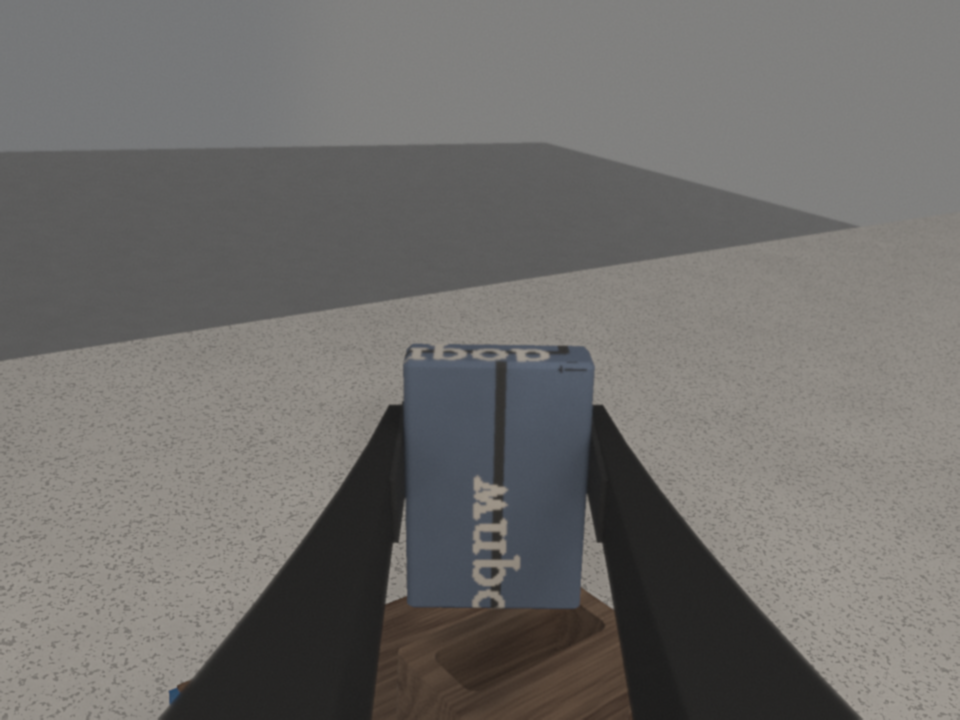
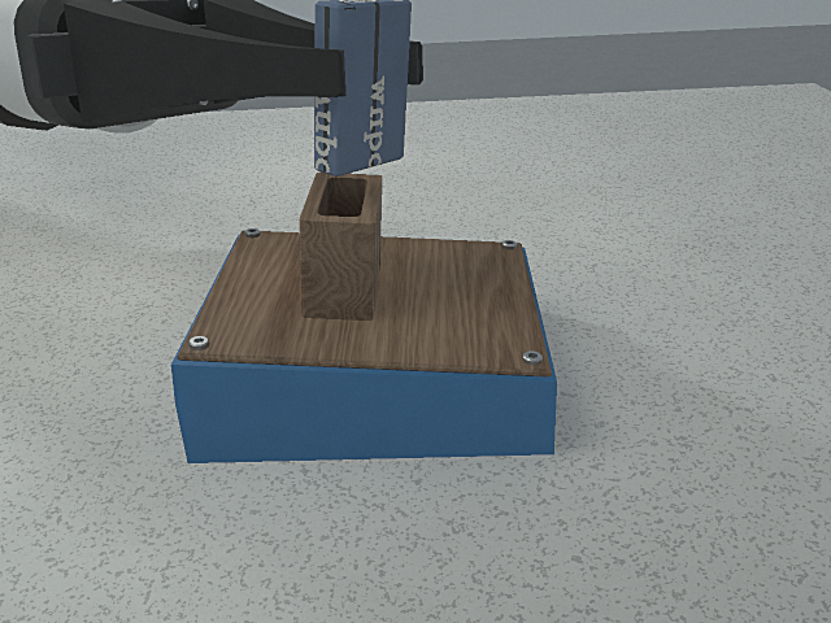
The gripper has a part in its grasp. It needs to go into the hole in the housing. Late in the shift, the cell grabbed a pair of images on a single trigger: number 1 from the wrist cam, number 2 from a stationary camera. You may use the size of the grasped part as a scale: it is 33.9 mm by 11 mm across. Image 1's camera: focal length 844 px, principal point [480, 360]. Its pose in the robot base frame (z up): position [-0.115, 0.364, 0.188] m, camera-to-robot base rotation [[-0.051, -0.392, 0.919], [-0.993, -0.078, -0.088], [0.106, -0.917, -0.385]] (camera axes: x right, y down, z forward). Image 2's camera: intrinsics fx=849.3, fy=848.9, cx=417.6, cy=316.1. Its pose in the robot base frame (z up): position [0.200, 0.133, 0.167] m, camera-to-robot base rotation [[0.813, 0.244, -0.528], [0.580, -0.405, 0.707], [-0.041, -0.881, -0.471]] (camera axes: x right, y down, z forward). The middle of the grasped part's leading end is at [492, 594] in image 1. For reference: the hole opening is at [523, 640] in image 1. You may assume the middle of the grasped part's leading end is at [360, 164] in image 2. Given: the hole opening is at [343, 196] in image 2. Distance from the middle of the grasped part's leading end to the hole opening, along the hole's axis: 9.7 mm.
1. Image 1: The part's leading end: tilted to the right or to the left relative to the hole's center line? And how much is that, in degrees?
2.2 degrees right
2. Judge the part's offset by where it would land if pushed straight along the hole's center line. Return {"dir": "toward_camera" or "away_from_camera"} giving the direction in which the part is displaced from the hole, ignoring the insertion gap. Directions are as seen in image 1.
{"dir": "away_from_camera"}
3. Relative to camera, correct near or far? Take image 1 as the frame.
Near
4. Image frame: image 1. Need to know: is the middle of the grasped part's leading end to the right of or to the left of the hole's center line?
left
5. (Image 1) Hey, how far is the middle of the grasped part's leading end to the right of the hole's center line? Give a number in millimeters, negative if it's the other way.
-6.8
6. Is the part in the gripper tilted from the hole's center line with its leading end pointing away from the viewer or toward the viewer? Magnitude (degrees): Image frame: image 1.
0.9 degrees away
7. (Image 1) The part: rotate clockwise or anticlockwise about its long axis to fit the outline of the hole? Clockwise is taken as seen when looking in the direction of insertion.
anticlockwise
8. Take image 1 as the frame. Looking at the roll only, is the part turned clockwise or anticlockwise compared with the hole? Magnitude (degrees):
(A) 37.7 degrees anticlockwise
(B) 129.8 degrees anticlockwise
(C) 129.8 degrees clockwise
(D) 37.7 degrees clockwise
D
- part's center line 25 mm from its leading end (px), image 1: [495, 483]
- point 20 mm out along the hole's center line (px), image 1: [530, 554]
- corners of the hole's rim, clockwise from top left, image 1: [429, 654], [565, 593], [610, 626], [472, 695]
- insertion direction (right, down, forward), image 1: [-0.05, 0.94, 0.32]
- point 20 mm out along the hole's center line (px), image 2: [343, 137]
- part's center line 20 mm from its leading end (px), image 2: [362, 104]
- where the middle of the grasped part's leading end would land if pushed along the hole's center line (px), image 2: [359, 192]
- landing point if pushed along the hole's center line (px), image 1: [490, 634]
